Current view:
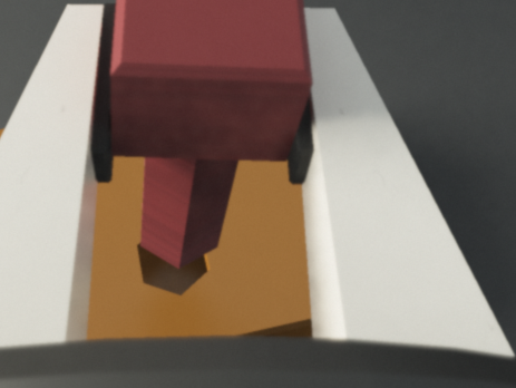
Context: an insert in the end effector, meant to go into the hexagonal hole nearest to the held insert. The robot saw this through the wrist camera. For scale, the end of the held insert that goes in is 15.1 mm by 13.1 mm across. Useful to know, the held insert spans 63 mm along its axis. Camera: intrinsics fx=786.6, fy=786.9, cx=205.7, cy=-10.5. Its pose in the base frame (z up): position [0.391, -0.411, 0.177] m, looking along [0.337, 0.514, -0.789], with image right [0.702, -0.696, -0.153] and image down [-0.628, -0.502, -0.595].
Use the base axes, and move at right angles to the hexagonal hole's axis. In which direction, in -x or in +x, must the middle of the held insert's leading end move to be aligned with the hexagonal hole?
+x
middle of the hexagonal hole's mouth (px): [173, 257]
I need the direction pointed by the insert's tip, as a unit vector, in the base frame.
[-0.20, 0.13, -0.97]
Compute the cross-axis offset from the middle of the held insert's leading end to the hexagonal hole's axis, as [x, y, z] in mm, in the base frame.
[1.8, 3.5, 0.1]
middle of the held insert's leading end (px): [179, 225]
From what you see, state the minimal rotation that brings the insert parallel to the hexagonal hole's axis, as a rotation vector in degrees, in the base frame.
[-2, -2, 0]
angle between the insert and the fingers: 91°
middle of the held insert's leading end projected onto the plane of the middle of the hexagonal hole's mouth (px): [178, 275]
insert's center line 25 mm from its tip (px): [189, 155]
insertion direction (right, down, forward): [-0.03, 0.64, 0.77]
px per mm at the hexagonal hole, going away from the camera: 4.9
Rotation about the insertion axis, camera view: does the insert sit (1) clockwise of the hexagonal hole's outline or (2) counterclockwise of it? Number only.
1
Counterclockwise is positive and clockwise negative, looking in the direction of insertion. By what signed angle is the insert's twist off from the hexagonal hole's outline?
-12°
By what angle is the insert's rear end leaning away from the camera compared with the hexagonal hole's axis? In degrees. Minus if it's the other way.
0
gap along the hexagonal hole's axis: 25 mm
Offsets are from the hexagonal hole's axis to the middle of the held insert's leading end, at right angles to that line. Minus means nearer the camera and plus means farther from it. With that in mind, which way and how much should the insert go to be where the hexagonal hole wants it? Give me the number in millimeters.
+4 mm
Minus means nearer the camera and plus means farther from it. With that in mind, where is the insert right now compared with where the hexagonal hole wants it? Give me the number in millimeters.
-4 mm
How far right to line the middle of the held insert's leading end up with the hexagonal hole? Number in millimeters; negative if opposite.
-1
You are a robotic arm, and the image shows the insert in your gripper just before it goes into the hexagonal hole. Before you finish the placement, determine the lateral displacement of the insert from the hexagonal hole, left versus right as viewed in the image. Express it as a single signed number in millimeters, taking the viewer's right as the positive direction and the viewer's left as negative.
+1 mm
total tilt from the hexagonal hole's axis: 3°
